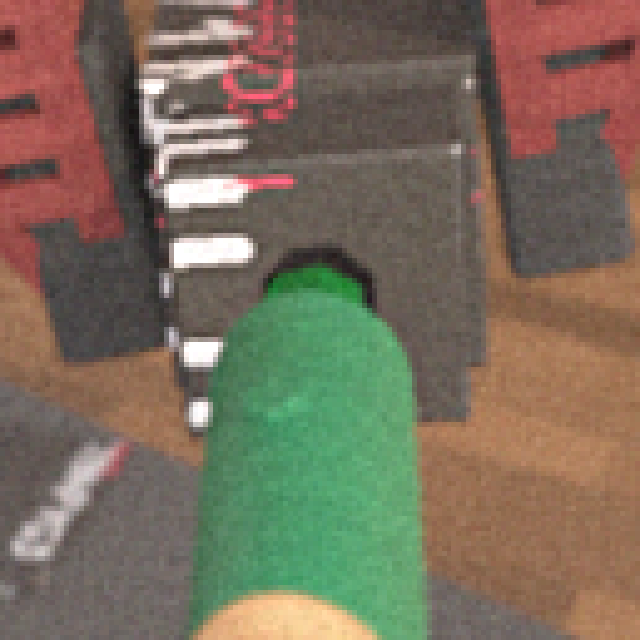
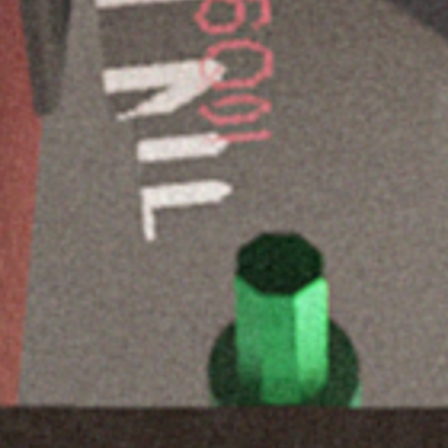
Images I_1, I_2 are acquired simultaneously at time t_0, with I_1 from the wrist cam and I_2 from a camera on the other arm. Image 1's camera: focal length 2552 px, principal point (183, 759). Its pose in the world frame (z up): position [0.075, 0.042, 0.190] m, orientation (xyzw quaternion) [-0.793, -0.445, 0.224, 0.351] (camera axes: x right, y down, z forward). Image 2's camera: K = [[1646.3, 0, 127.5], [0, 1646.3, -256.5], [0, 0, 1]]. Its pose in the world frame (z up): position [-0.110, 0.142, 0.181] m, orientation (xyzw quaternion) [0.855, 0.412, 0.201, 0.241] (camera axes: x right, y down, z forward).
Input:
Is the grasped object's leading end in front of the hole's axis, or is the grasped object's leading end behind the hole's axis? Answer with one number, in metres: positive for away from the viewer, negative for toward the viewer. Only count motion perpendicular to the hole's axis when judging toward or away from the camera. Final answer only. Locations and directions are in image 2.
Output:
-0.003
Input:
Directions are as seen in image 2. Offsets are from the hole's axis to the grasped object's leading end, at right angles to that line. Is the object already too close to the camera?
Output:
Yes
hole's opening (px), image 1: (318, 300)
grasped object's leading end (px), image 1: (312, 316)
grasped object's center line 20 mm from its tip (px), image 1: (309, 485)
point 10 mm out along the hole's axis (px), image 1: (317, 373)
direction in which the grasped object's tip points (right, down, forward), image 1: [0.05, -0.55, 0.84]
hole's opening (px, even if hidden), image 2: (270, 130)
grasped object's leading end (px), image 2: (279, 263)
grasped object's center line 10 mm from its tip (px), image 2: (283, 371)
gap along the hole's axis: 0.009 m
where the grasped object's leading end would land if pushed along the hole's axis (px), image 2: (275, 160)
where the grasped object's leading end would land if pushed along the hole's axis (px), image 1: (314, 255)
